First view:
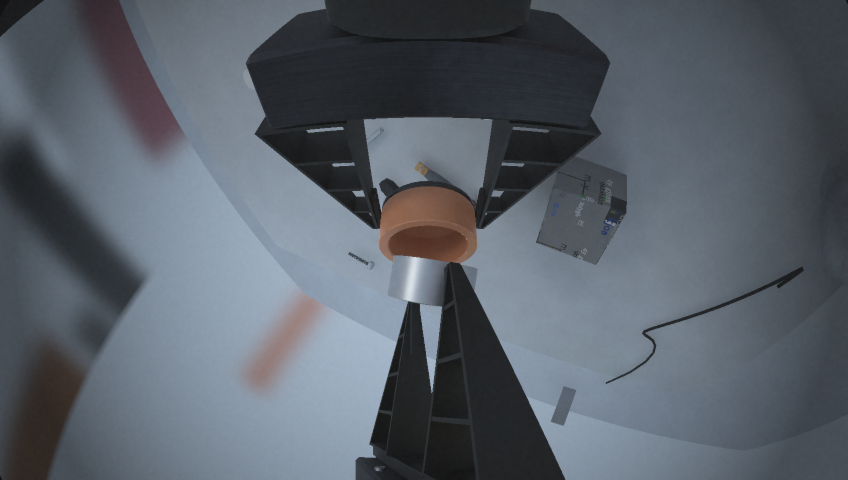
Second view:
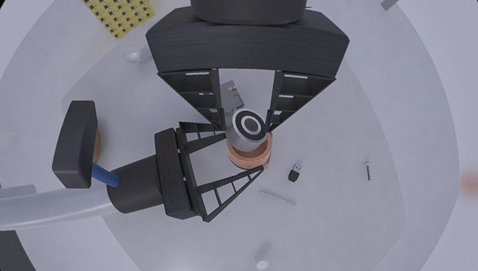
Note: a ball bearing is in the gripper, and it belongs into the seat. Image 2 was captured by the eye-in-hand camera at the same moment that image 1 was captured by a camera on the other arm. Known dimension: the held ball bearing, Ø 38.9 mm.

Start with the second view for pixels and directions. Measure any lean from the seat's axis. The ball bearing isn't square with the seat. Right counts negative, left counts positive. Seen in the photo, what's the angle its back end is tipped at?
-25°
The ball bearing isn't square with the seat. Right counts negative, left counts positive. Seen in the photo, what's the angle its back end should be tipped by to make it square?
25°
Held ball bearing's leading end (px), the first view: (435, 262)
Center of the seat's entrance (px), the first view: (428, 248)
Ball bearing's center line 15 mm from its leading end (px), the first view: (430, 295)
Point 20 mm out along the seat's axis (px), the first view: (428, 286)
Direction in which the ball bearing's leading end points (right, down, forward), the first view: [0.16, -0.98, 0.10]
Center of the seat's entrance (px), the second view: (249, 140)
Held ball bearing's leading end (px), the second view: (243, 134)
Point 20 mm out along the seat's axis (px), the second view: (250, 130)
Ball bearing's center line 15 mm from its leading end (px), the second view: (249, 126)
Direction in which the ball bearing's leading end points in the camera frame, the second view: [-0.42, 0.47, 0.78]
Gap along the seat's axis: 11.1 mm
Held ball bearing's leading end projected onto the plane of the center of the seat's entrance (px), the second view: (242, 140)
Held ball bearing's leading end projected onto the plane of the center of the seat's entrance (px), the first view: (435, 242)
